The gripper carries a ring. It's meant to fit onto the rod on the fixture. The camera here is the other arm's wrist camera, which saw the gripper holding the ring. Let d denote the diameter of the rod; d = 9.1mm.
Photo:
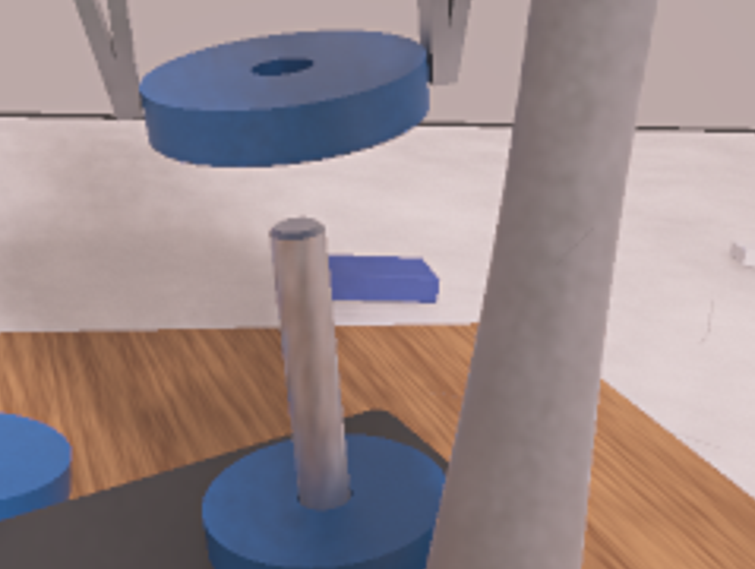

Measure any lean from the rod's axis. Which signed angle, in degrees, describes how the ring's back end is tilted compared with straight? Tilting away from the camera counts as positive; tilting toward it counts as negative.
-2°

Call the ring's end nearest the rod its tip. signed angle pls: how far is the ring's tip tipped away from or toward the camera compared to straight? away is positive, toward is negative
+2°

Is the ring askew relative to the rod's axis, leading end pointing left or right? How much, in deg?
Right, 1°

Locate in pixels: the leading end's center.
(288,120)

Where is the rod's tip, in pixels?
(296,224)

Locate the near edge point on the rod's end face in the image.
(297,232)

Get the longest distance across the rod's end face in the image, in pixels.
45 px

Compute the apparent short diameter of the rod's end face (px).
15 px

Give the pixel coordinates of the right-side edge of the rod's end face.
(318,222)

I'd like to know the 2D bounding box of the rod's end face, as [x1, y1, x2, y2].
[274, 217, 318, 232]

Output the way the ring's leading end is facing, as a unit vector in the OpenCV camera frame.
[0.11, 0.88, 0.46]

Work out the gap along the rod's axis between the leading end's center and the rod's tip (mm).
17 mm

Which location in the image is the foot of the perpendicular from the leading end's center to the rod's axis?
(286,122)

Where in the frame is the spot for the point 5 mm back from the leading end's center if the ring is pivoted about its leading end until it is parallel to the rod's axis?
(285,88)
